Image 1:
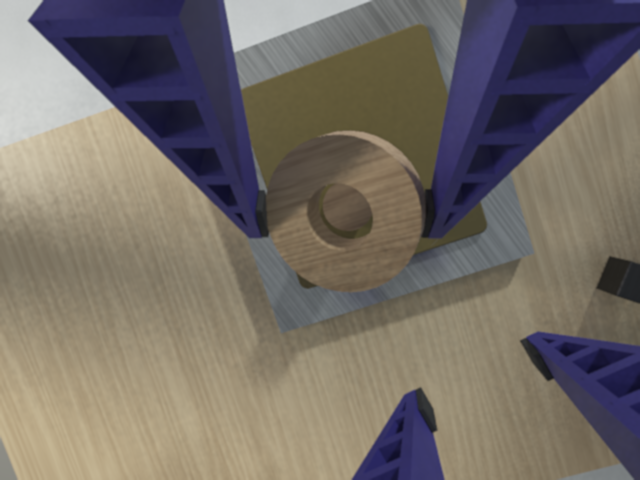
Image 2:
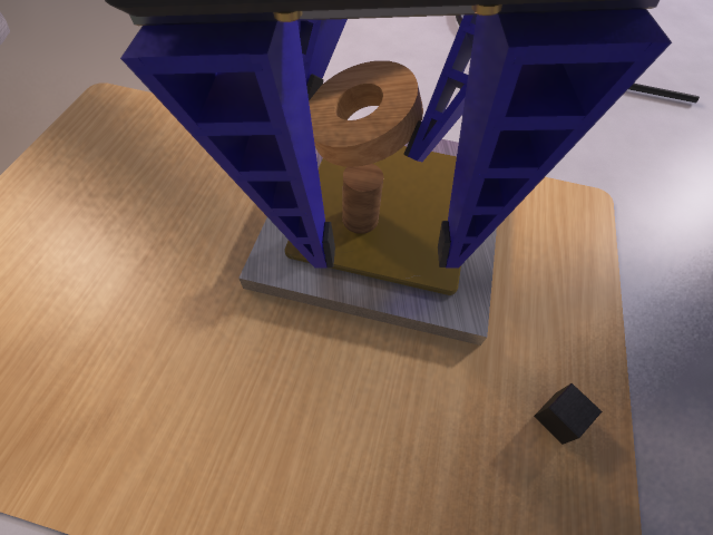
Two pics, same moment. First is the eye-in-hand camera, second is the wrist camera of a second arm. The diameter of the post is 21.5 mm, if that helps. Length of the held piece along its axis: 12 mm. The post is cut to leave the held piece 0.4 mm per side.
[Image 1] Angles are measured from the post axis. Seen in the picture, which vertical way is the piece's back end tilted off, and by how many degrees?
Down, 12°
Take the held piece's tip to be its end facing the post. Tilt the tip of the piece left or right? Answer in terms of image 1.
Left
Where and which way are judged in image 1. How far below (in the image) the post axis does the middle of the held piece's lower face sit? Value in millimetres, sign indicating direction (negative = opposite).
-0.1
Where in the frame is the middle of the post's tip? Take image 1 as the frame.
(348, 205)
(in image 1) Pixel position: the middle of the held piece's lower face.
(349, 208)
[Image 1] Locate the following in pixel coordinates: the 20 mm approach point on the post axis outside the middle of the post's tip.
(348, 207)
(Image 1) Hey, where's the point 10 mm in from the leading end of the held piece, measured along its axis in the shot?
(340, 215)
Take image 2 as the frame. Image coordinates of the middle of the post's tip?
(363, 176)
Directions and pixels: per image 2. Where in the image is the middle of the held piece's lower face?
(367, 123)
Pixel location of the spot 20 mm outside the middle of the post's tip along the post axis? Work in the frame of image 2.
(365, 146)
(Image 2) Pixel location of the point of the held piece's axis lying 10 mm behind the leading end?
(360, 105)
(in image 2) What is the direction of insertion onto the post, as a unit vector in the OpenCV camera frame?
[-0.05, 0.53, 0.85]
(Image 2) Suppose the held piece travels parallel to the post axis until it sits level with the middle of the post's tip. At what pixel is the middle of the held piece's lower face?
(363, 176)
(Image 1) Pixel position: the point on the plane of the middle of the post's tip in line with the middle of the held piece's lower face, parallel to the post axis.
(348, 205)
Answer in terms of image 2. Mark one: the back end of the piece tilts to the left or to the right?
left
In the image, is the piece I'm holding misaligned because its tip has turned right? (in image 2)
Yes
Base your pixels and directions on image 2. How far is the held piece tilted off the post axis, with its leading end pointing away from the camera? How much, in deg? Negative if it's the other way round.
+3
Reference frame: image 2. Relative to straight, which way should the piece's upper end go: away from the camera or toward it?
Its upper end should go away from the camera.
